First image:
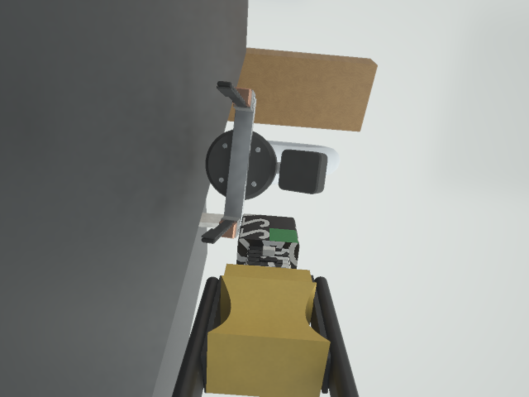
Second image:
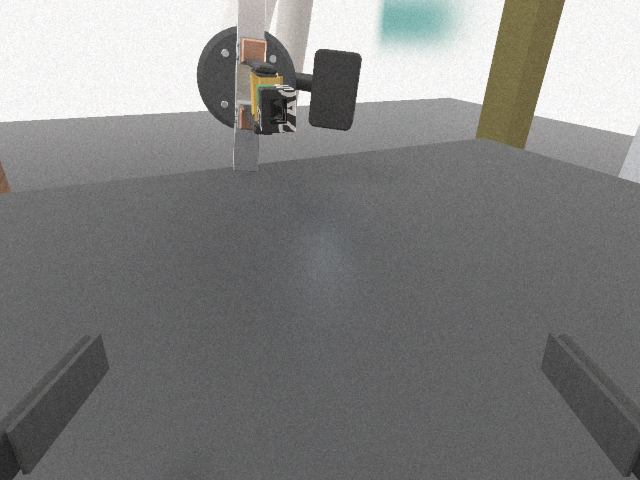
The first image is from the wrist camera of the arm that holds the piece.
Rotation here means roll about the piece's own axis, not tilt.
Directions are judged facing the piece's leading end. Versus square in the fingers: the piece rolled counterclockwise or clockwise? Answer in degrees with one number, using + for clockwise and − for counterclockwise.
-5.4

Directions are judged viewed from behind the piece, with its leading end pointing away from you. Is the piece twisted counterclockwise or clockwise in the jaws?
clockwise
